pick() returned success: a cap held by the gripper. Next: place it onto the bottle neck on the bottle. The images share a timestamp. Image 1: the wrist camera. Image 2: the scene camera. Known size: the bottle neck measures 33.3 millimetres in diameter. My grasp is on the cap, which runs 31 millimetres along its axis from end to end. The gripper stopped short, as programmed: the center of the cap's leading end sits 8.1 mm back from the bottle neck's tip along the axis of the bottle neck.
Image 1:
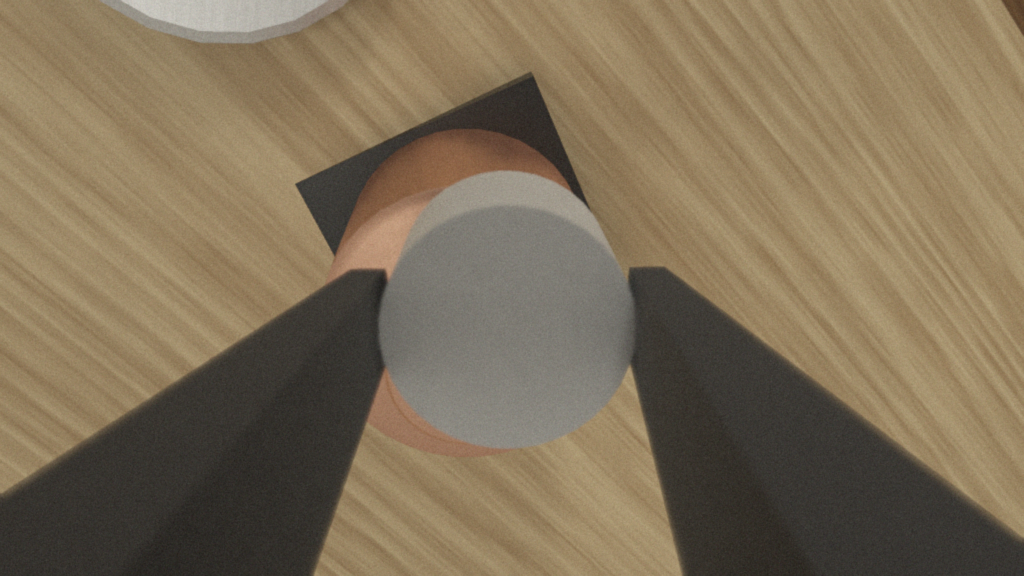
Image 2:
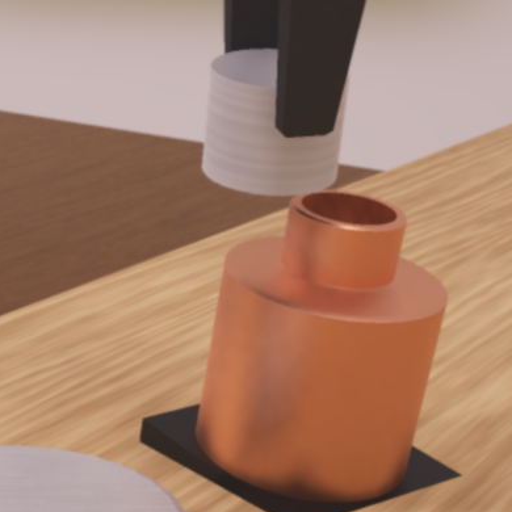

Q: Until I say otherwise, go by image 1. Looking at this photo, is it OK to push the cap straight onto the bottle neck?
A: Not yet. Tilt the cap's tail end 5° further from the camera, pivoting on its leading end. Move the cap 8.0 mm to the left and 23.1 mm further from the camera. Then slide it straight on.

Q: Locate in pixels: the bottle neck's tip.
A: (469, 372)

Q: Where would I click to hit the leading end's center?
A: (506, 275)

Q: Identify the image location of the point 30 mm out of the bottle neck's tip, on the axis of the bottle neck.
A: (470, 453)

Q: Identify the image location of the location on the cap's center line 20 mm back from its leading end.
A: (507, 309)

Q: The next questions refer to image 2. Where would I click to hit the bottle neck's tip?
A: (348, 208)

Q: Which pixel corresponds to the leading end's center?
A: (268, 171)

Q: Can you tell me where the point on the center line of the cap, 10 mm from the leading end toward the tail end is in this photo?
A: (272, 138)

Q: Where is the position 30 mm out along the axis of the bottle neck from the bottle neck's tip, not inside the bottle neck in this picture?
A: (369, 108)

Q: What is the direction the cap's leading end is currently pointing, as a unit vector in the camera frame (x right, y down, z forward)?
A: [0.00, 0.89, 0.46]

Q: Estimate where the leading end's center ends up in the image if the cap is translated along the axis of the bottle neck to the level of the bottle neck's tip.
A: (263, 197)

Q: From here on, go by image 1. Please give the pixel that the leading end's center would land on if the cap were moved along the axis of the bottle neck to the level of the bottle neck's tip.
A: (504, 260)
